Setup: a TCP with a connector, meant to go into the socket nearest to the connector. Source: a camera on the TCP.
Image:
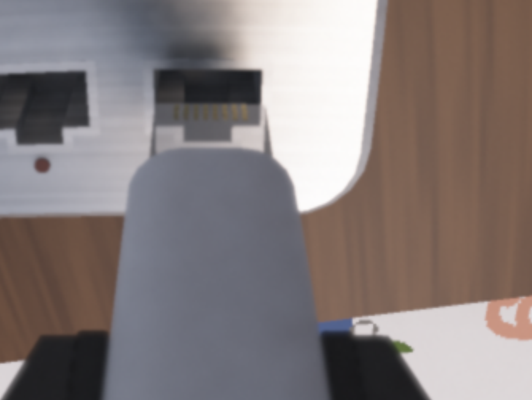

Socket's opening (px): [207, 97]
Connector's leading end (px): [209, 130]
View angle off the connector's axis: 28 deg
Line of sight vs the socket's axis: 26 deg
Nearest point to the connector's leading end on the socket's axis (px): [208, 129]

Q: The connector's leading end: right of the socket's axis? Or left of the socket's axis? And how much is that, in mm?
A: Right, 0.1 mm
